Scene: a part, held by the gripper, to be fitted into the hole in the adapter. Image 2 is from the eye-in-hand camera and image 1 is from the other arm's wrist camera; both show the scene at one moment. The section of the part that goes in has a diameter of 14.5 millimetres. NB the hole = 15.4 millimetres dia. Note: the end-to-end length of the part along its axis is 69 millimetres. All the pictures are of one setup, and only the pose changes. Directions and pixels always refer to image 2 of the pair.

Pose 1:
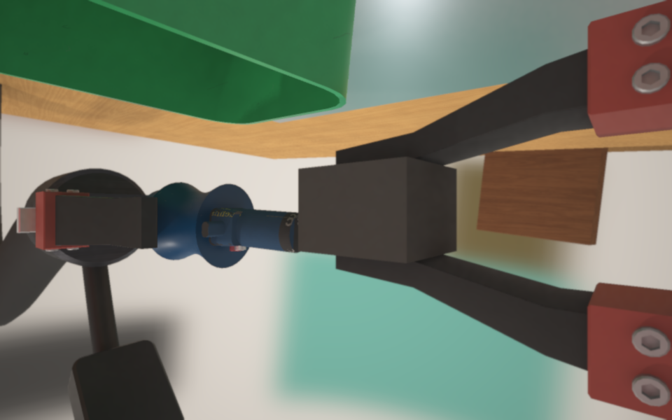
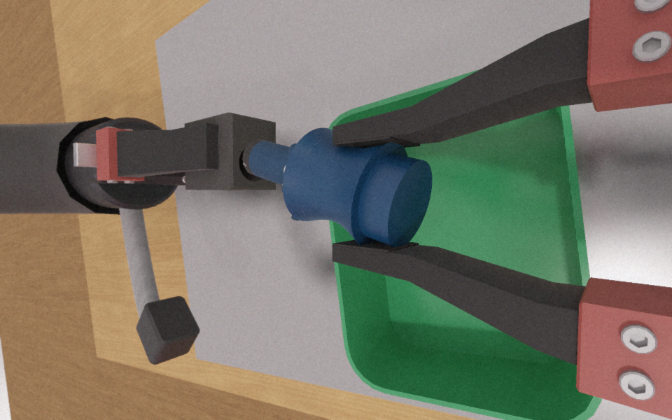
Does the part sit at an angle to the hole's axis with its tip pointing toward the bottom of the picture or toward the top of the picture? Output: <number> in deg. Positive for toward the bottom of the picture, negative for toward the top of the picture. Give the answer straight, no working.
-15
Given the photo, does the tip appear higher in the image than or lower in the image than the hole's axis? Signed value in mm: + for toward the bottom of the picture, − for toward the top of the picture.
-2.7
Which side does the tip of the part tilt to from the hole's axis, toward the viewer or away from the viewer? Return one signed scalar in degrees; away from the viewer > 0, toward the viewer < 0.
-1
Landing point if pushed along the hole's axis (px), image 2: [239, 158]
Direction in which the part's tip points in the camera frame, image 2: [-0.78, -0.29, 0.55]

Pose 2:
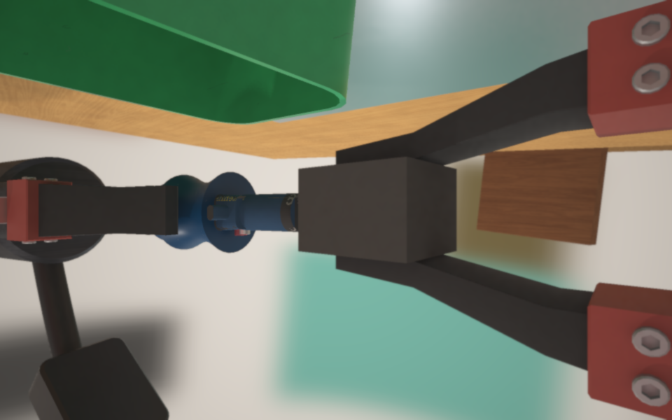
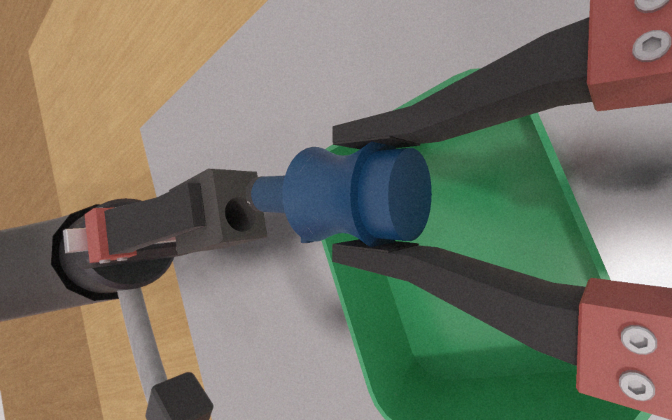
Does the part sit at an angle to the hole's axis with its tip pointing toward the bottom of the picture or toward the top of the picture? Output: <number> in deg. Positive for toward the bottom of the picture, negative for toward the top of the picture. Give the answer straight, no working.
-13
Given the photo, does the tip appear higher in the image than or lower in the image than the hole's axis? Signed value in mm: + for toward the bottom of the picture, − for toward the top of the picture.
-5.2
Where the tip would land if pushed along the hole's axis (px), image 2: [238, 202]
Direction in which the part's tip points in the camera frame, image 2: [-0.77, -0.03, 0.63]

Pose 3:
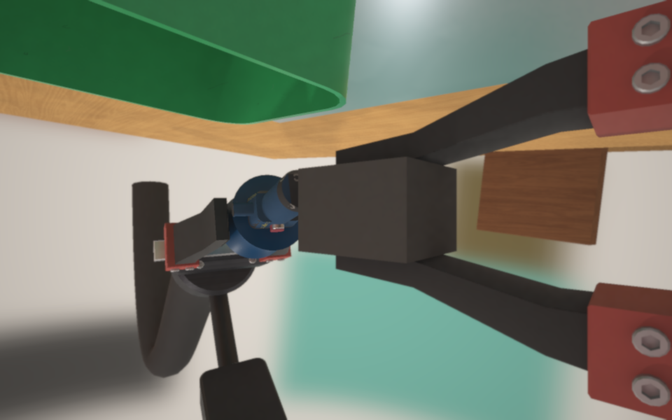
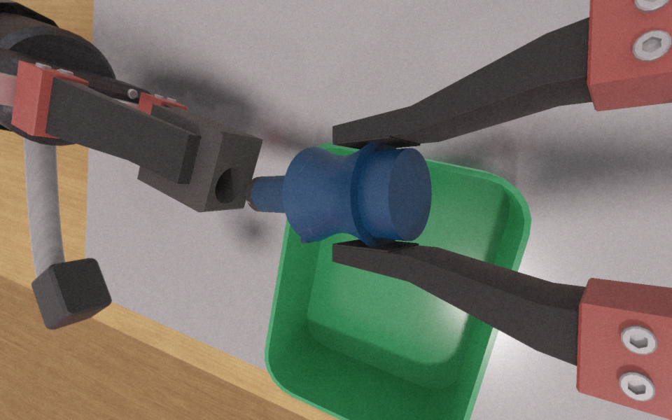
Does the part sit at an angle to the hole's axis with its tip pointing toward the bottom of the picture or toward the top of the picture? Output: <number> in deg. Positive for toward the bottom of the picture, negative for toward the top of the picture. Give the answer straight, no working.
15
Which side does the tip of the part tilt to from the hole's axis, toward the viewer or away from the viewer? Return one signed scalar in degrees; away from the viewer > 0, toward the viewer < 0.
21
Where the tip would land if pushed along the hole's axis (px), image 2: [243, 186]
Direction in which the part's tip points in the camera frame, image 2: [-0.77, -0.03, 0.63]

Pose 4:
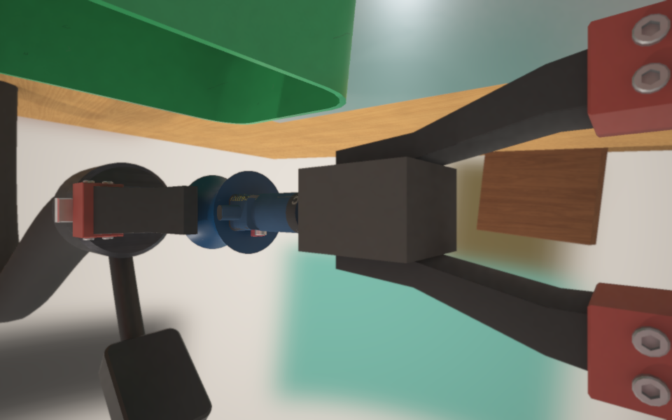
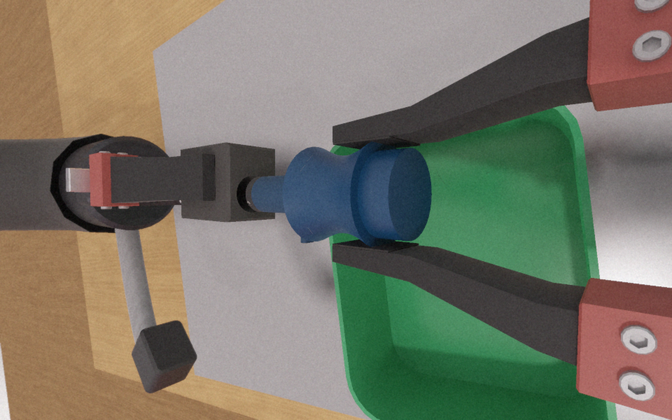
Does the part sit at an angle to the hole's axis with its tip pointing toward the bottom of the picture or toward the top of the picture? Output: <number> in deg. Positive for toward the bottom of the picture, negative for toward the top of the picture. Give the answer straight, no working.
0
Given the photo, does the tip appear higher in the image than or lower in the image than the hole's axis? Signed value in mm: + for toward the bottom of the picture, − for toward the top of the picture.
0.0
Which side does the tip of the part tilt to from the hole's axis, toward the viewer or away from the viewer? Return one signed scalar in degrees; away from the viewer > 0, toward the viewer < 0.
0
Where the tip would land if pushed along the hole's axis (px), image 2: [252, 194]
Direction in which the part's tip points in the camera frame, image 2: [-0.77, -0.03, 0.63]

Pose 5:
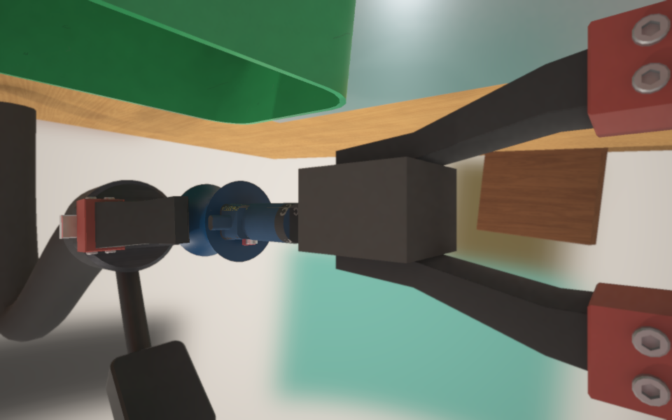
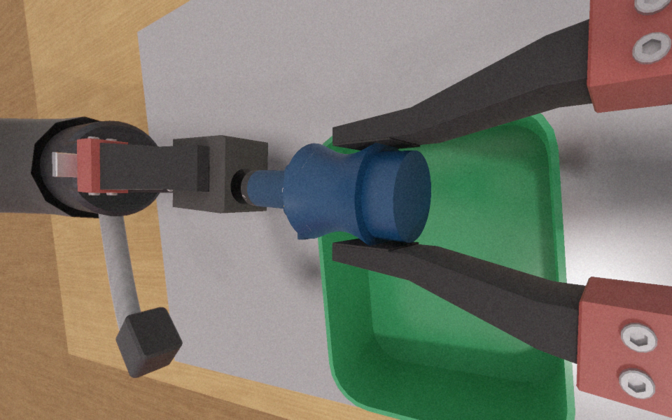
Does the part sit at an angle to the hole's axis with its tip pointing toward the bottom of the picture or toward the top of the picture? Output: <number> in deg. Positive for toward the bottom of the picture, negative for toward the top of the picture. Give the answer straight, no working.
0
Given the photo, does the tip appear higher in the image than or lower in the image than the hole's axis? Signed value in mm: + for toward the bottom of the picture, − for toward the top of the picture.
0.4
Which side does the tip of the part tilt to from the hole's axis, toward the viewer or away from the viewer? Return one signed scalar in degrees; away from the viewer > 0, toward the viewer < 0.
0
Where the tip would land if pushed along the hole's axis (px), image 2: [238, 187]
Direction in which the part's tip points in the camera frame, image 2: [-0.81, -0.07, 0.59]

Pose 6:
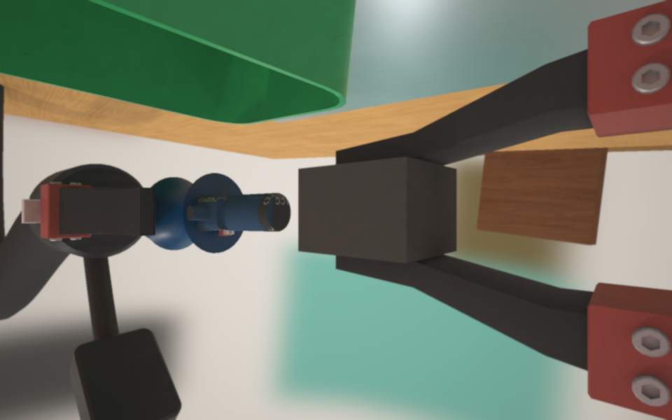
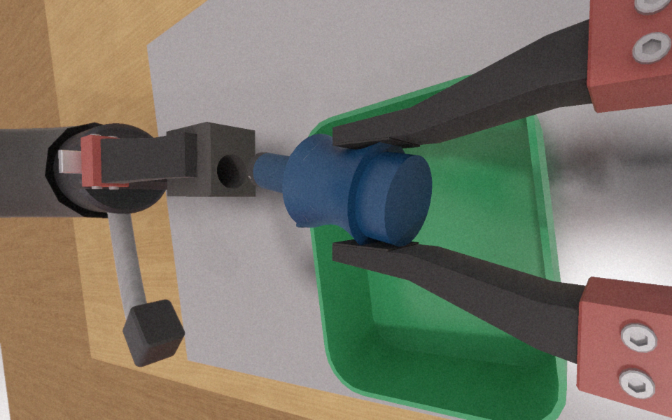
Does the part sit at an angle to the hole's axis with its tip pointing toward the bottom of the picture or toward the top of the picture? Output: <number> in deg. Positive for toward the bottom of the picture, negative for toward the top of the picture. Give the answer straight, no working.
-10
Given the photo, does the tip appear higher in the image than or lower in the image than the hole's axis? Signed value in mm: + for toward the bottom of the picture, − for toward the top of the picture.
0.0
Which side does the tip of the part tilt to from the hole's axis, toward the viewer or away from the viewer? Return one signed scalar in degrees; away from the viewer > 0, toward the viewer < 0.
2
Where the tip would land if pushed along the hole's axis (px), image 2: [232, 171]
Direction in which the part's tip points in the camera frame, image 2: [-0.75, -0.21, 0.63]
